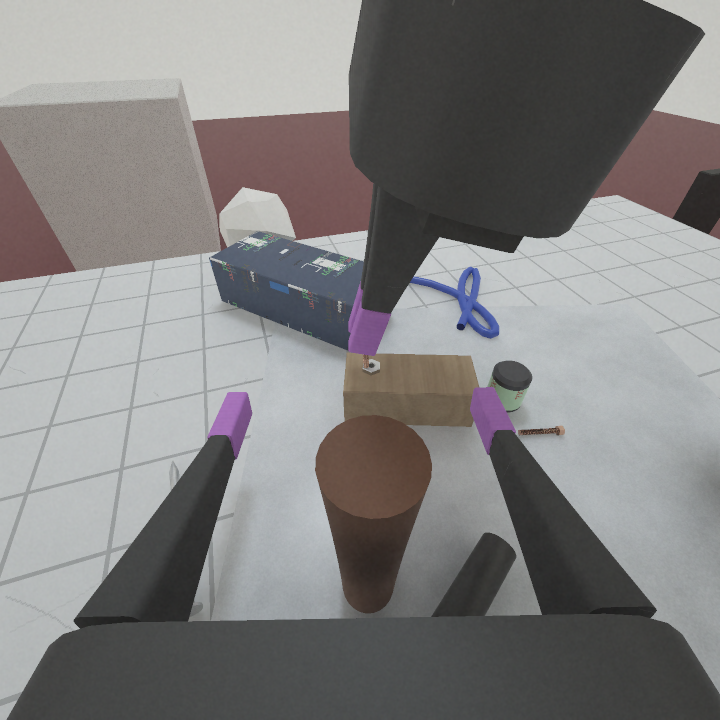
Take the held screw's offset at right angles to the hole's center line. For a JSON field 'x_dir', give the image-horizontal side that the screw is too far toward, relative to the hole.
left
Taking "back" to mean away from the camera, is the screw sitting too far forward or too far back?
too far forward
